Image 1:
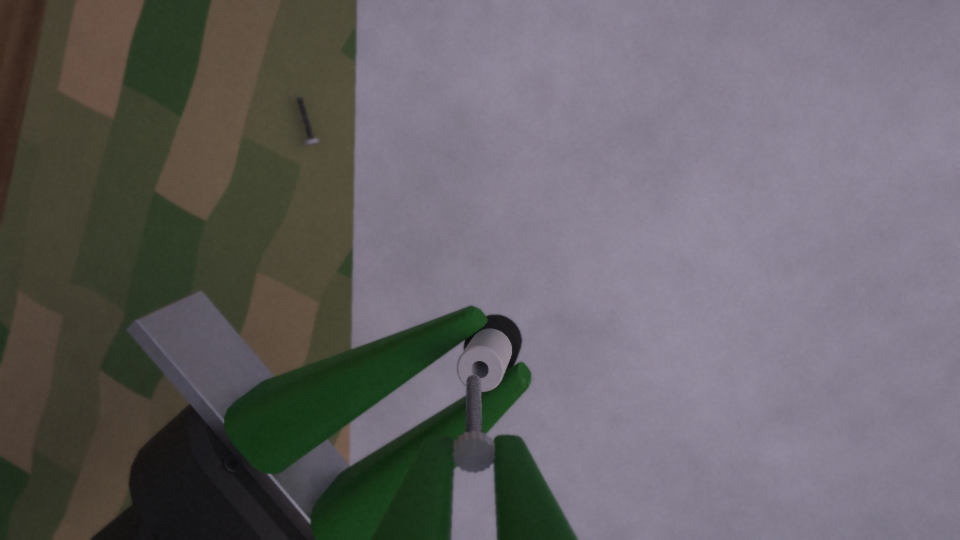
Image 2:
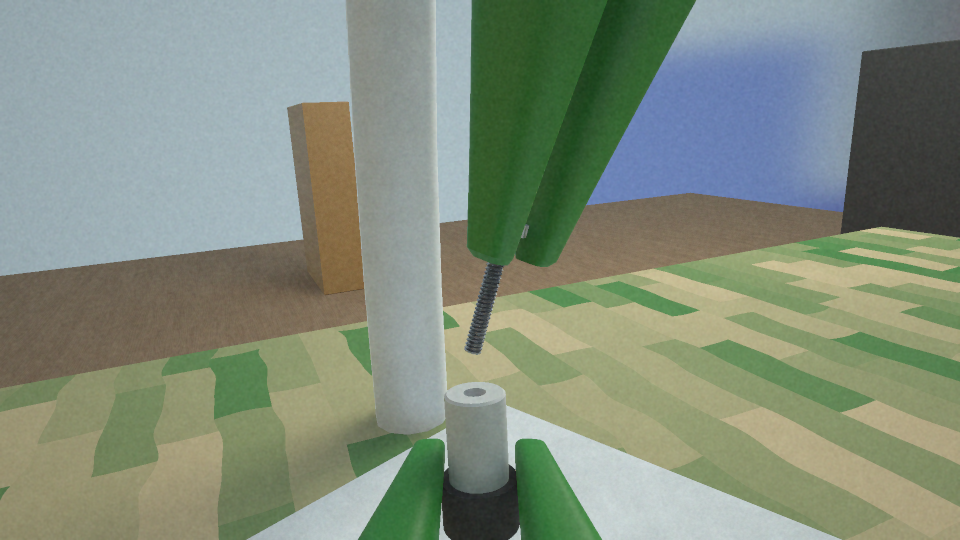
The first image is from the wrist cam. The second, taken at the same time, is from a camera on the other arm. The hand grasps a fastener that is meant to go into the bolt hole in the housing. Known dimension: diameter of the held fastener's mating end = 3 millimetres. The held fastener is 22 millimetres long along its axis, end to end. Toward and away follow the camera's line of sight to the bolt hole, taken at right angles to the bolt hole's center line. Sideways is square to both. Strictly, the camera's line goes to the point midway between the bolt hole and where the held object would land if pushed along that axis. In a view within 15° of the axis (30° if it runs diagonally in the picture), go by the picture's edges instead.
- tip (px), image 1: (473, 380)
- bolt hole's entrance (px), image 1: (479, 369)
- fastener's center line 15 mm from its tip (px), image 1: (473, 427)
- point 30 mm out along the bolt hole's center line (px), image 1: (448, 427)
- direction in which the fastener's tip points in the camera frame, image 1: [-0.01, -0.38, 0.93]
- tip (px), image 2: (472, 351)
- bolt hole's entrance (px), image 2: (474, 392)
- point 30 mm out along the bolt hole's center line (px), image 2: (465, 211)
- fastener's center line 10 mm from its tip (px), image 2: (487, 294)
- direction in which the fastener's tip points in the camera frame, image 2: [-0.25, 0.95, 0.18]
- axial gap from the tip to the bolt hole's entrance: 7.1 mm
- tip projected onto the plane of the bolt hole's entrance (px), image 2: (474, 392)
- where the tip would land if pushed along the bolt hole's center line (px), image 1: (479, 369)
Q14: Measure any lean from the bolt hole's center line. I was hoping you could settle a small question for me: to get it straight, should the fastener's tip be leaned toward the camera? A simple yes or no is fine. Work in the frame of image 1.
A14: No
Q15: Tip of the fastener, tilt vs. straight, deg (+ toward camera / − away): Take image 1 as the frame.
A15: 8°
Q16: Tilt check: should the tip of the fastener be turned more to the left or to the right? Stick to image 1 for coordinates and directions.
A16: right
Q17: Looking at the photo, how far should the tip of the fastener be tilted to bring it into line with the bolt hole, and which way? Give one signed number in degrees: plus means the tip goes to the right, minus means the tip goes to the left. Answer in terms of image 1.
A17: 15°
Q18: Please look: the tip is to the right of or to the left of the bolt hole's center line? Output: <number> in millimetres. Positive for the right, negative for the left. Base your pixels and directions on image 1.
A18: 0.0
